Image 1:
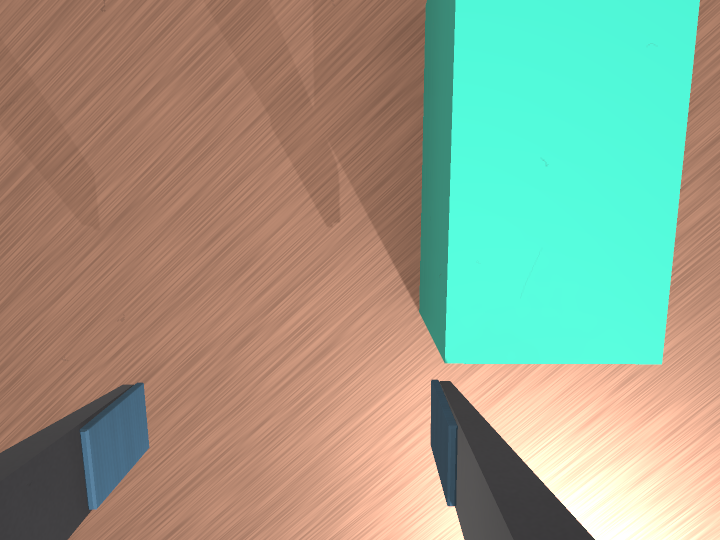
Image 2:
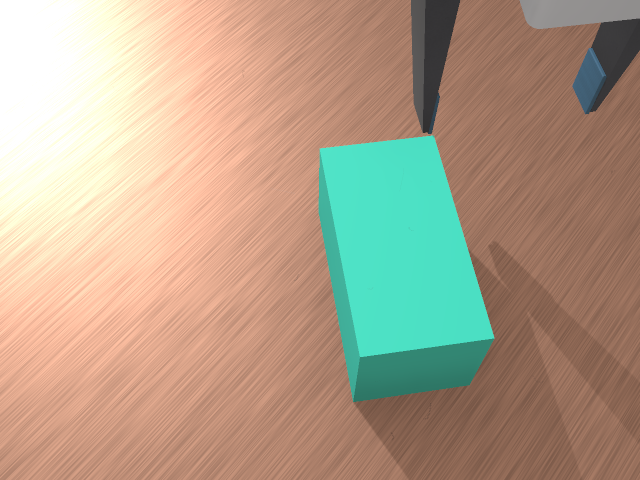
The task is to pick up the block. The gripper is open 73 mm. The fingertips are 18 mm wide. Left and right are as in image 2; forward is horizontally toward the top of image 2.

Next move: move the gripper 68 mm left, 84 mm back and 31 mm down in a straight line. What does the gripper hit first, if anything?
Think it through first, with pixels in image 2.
Path of the gripper's tip: (503, 109) to (358, 300)
Height above the table: 42 mm to 11 mm
After 10 mm, a finger hits the block at (408, 138).
Answer: The block
